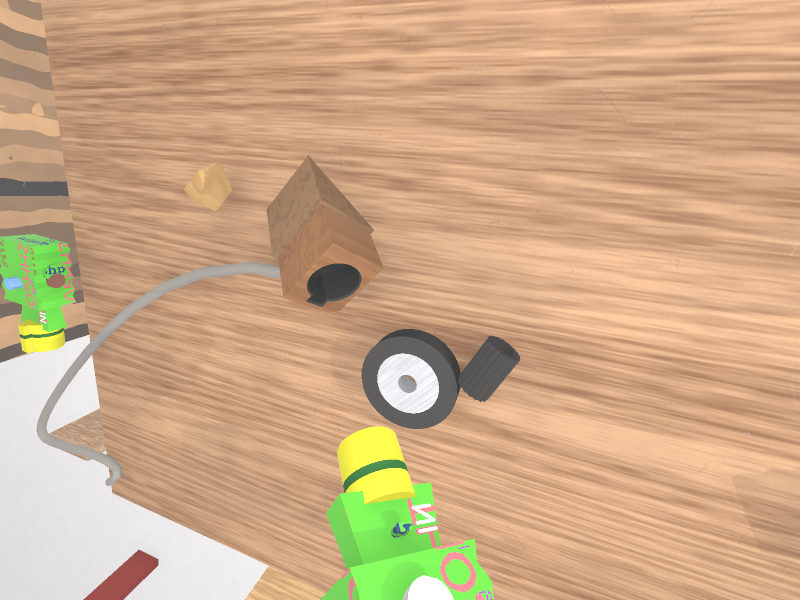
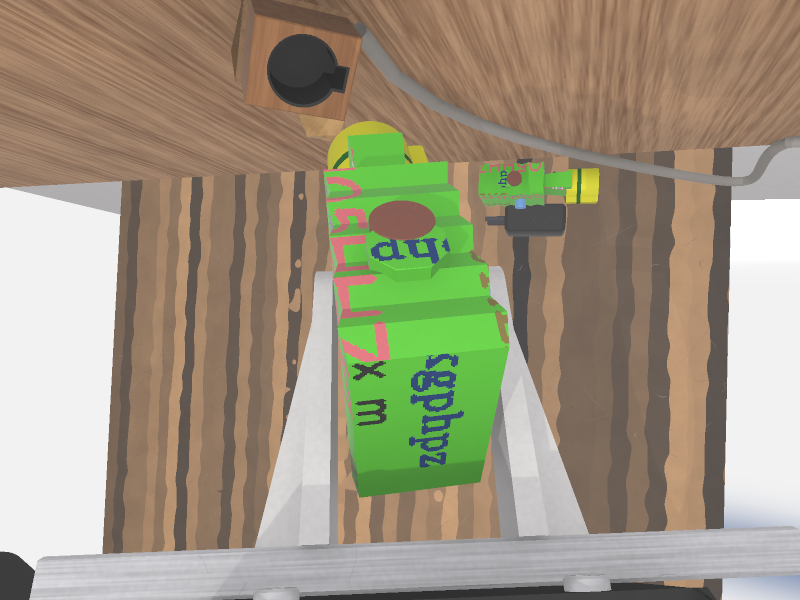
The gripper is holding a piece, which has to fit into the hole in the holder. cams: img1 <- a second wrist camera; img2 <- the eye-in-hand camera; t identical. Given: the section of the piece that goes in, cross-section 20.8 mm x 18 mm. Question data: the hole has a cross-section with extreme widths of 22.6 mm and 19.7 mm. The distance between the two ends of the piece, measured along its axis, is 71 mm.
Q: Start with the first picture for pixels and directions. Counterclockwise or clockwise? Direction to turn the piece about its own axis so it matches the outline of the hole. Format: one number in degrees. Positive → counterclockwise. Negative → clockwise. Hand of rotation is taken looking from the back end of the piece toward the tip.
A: -16
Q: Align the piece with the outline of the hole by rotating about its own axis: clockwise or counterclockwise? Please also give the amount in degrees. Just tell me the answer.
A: Clockwise, 16°
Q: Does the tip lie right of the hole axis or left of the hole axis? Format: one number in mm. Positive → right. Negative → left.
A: -2.8
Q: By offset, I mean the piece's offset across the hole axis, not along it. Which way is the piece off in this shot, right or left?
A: It's off to the left.
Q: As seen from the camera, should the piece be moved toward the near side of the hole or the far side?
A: near
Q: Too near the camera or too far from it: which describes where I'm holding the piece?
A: Too far from it.
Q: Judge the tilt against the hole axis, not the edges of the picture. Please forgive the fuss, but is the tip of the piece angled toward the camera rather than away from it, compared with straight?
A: No
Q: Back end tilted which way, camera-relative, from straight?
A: Toward the camera.
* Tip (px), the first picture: x=366, y=443
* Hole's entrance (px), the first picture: x=334, y=283
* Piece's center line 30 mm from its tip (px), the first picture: x=396, y=559
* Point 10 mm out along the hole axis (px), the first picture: x=339, y=302
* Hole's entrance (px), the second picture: x=303, y=72
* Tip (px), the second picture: x=368, y=157
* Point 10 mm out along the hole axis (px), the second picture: x=308, y=83
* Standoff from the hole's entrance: 59.9 mm
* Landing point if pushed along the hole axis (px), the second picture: x=323, y=68
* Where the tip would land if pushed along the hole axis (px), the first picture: x=330, y=294
